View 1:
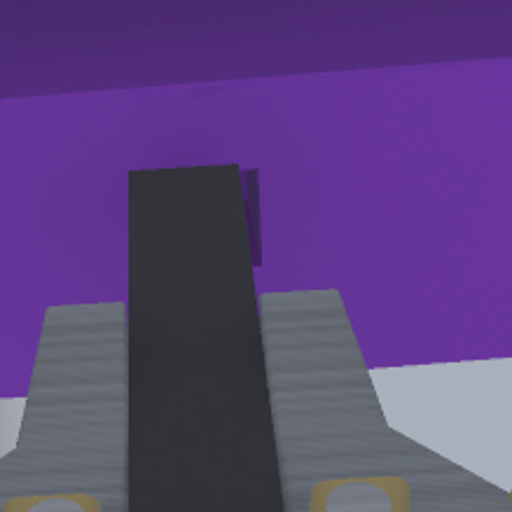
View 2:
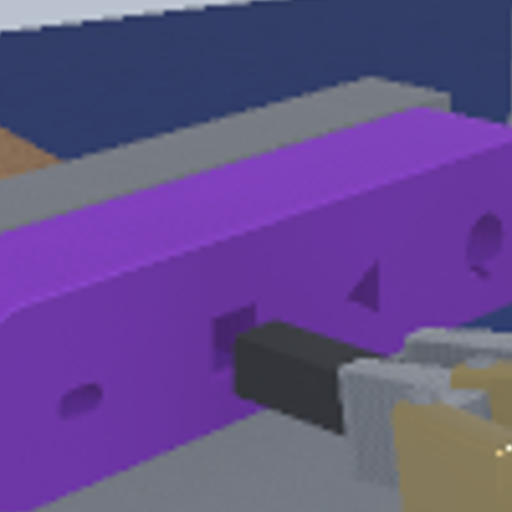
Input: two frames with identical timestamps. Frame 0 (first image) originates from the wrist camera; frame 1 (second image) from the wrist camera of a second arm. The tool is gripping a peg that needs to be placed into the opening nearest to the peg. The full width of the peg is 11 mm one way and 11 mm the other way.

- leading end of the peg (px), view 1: (186, 216)
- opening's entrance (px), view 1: (204, 222)
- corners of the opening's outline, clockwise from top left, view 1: (145, 177), (258, 168), (262, 266), (152, 275)
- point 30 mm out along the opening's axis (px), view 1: (233, 391)
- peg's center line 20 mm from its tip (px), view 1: (193, 319)
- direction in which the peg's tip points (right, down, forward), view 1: [0.02, -0.41, 0.91]
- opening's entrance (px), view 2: (234, 341)
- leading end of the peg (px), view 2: (254, 356)
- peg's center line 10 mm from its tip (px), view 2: (299, 372)
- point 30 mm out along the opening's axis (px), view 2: (369, 388)
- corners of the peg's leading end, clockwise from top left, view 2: (234, 336), (275, 318), (273, 376), (232, 395)
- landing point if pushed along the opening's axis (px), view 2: (242, 352)
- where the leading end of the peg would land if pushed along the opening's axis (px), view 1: (184, 202)
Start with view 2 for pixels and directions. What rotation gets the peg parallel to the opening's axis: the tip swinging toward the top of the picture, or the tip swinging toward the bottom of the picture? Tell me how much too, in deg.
0 degrees
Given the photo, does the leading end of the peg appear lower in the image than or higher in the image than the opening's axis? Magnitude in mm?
1.3 mm lower
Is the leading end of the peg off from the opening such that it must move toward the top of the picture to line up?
yes
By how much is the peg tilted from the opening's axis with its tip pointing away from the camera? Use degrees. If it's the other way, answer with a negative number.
-3
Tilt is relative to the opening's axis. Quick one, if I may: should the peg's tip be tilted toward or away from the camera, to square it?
Away
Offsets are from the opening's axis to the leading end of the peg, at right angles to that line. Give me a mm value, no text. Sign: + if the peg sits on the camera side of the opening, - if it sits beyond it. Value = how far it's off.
-2.9
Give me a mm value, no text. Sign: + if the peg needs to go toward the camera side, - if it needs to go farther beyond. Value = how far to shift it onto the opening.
2.9
